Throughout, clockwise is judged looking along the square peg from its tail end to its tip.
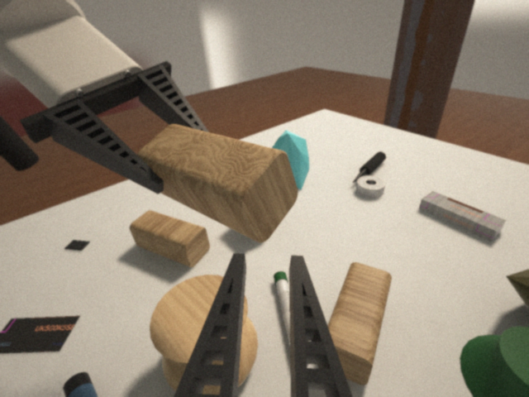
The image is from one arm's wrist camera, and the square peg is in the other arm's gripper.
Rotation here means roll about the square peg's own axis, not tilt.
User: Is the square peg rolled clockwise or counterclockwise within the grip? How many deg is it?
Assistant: Clockwise, 12°
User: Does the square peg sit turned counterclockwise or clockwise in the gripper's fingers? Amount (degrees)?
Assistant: Clockwise, 12°
